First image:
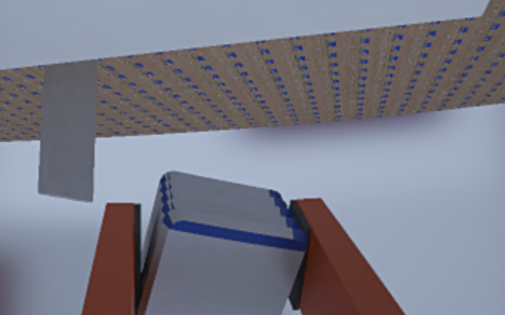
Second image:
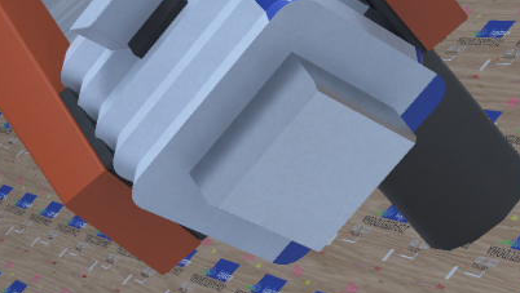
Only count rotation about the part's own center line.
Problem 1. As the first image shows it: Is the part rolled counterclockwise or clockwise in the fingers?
clockwise
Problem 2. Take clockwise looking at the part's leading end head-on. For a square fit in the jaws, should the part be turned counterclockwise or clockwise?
clockwise
